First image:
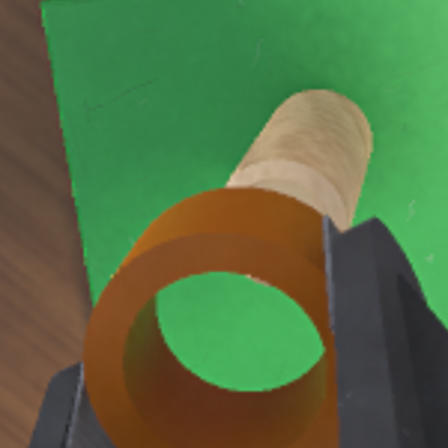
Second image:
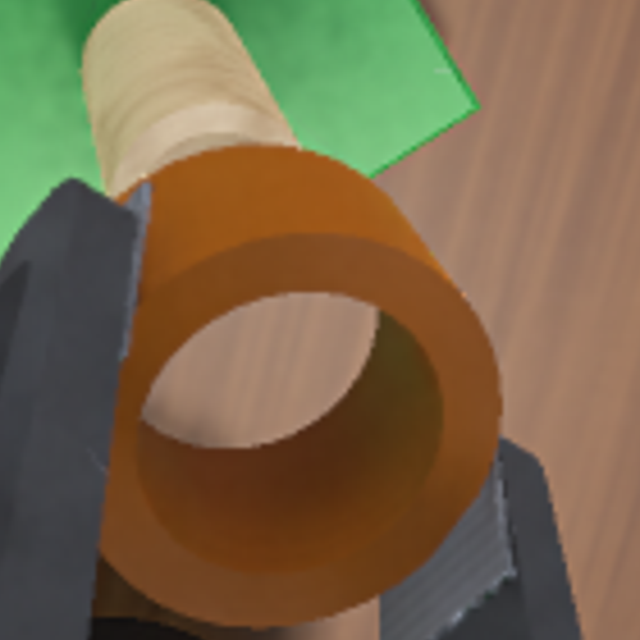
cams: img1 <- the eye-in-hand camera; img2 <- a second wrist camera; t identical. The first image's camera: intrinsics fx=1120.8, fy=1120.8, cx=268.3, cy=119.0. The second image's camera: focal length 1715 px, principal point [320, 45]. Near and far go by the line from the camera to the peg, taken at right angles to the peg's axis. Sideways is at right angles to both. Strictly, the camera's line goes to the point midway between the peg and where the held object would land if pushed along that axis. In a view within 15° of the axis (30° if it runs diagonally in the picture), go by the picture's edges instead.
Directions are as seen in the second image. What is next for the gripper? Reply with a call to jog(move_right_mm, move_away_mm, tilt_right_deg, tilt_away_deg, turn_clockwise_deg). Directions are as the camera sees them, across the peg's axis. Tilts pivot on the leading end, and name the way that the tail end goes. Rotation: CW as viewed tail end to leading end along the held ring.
jog(1.2, 0.1, -2, -3, 0)
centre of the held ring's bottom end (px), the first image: [245, 307]
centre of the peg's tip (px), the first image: [278, 229]
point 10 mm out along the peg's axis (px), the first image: [266, 255]
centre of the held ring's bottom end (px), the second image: [243, 324]
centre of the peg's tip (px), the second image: [216, 210]
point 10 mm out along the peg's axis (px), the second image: [232, 252]
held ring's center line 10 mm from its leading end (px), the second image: [271, 388]
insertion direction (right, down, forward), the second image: [-0.19, -0.26, 0.95]
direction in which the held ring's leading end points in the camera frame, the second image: [-0.24, -0.29, 0.93]
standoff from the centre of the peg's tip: 23.8 mm
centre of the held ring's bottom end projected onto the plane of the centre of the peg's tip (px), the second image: [204, 214]
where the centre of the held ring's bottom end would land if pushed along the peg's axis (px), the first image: [277, 237]
